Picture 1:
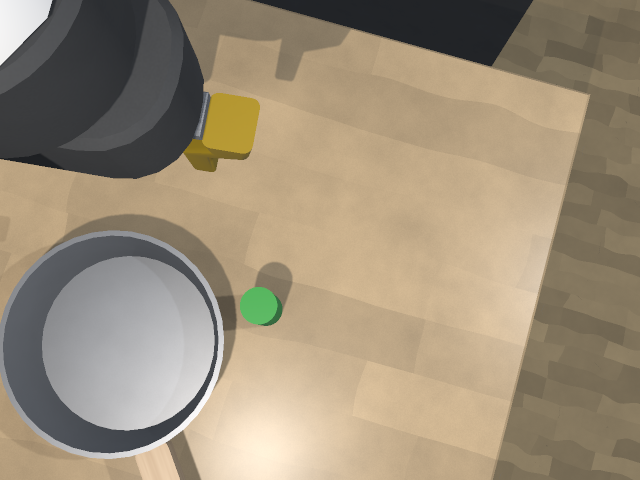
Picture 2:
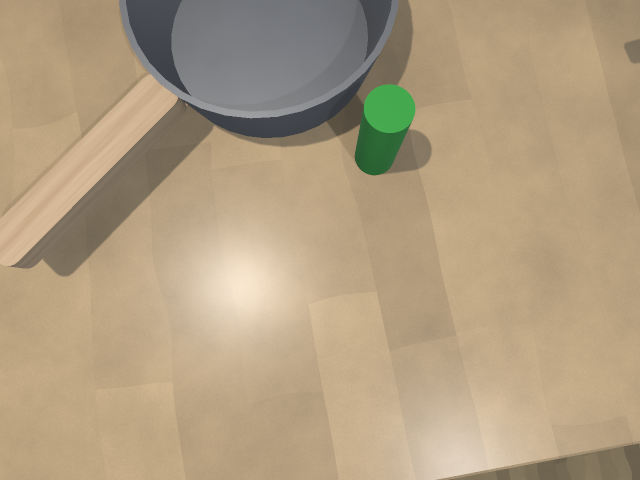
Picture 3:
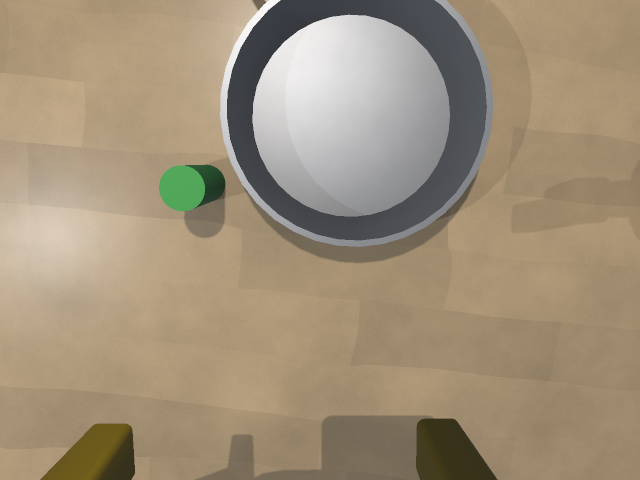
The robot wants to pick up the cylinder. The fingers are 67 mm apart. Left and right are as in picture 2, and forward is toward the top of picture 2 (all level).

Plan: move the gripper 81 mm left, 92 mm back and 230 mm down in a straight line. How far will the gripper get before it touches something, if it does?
About 244 mm
